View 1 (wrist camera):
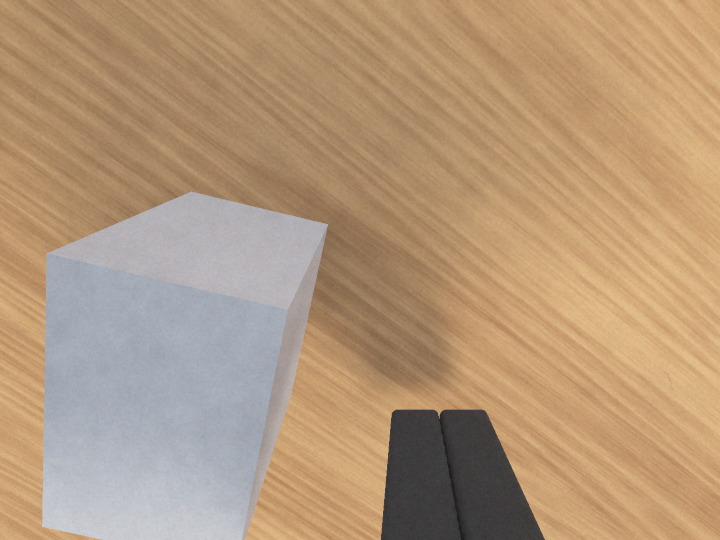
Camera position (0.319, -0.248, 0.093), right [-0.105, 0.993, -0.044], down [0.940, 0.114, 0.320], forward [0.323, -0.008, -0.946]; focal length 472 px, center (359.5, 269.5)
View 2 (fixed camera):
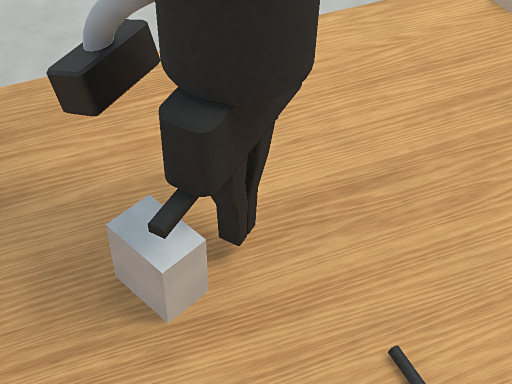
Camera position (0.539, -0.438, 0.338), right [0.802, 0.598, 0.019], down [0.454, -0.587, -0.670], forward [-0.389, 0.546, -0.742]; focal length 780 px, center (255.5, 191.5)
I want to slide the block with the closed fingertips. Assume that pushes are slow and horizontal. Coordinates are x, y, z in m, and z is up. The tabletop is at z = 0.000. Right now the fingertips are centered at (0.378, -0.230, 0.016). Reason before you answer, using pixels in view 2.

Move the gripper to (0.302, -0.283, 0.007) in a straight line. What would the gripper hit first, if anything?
Path of the gripper's tip: (237, 230) to (65, 234)
Height above the table: 0.016 m to 0.007 m
After 0.024 m, a finger hits the block at (165, 207).
Answer: The block
